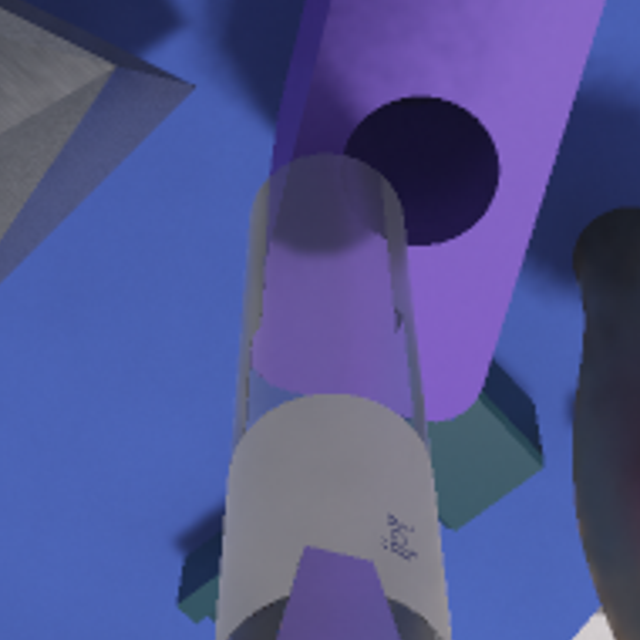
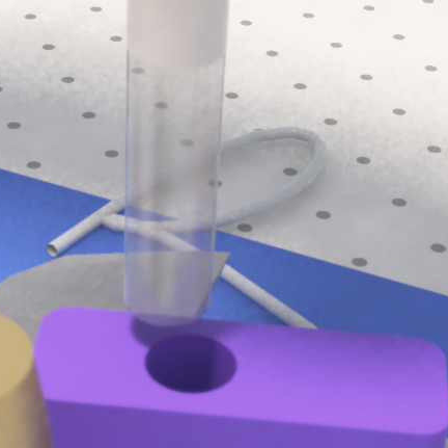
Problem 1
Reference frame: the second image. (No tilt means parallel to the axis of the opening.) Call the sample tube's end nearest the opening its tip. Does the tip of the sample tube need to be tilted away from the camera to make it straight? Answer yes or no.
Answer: no
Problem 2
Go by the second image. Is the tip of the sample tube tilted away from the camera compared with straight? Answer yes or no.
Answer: yes
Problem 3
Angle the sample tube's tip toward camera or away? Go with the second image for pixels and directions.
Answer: toward
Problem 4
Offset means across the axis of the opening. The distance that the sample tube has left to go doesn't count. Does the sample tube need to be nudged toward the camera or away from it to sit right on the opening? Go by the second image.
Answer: Toward it
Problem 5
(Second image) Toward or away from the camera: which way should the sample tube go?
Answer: Toward the camera
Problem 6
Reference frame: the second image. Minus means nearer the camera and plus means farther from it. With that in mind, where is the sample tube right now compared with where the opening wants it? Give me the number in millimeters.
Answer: +9.2 mm
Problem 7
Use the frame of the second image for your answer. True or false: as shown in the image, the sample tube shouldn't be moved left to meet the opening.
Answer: True
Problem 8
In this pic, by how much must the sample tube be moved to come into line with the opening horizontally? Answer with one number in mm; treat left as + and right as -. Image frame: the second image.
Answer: -4.9 mm
